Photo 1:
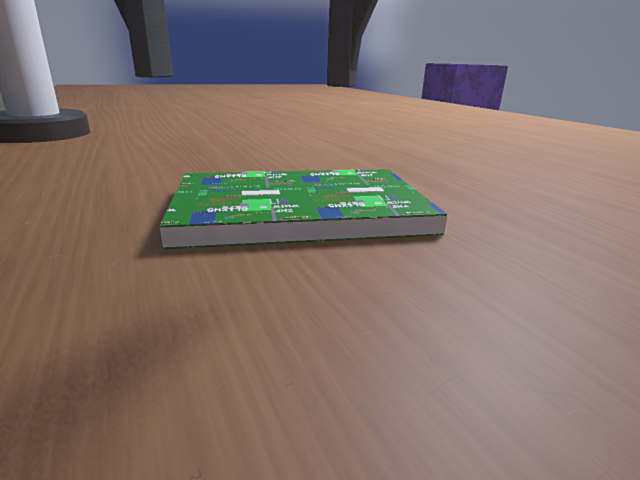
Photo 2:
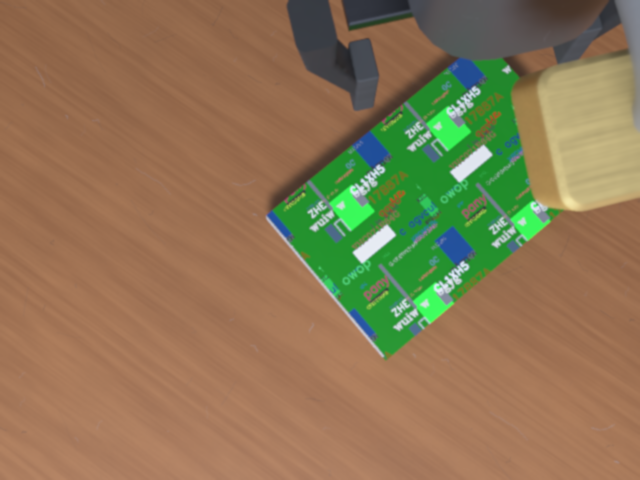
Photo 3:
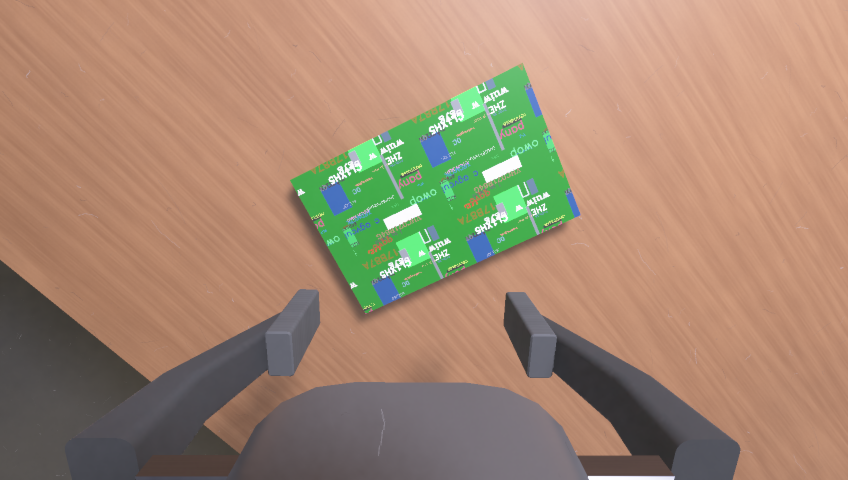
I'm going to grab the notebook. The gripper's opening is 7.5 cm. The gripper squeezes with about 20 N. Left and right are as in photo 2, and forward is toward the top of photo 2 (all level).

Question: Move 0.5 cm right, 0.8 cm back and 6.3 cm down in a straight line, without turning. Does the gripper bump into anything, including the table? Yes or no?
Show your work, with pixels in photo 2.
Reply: Path of the gripper's tip: (461, 68) to (452, 132)
Height above the table: 6.7 cm to 0.4 cm
After 5.8 cm, a finger hits the notebook at (361, 163).
Answer: Yes
